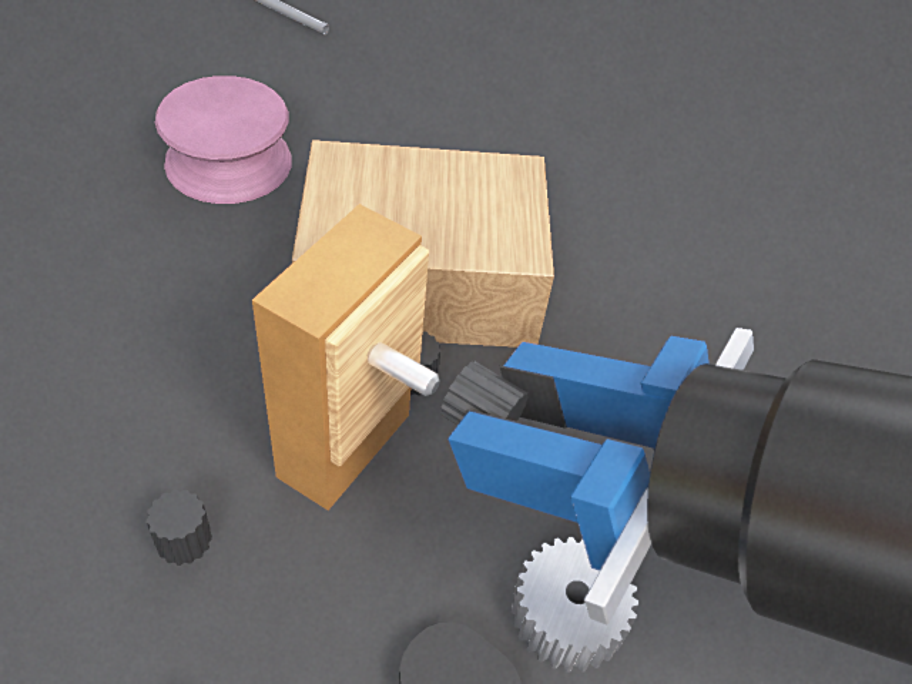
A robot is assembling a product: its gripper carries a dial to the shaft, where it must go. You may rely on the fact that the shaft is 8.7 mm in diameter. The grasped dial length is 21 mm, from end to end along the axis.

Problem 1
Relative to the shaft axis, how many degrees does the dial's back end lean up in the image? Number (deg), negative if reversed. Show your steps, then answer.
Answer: Leading end at (458, 388)
10 mm back along its center line: (482, 403)
If it were straight, that would be at (483, 402)
The difference has a component of 1.0 px down in the image
At about 2.95 px/mm, that's 1.0 / 2.95 = 0.3 mm
Its back end leans asin(0.3 / 10) = 2° that way, so its leading end points up in the image
Final answer: -2
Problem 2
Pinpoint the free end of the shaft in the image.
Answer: (435, 387)
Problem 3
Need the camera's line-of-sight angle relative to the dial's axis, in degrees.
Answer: 75
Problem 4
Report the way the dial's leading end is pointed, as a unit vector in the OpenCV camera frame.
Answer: [-0.83, -0.49, 0.27]
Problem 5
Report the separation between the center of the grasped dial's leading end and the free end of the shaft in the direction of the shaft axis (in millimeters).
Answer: 7.8
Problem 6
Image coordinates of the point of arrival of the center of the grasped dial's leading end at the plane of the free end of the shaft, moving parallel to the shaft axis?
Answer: (439, 377)
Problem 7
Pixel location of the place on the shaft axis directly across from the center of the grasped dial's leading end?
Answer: (454, 398)
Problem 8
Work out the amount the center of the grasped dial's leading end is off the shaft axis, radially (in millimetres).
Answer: 3.9
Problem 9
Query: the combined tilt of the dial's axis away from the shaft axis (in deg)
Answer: 2
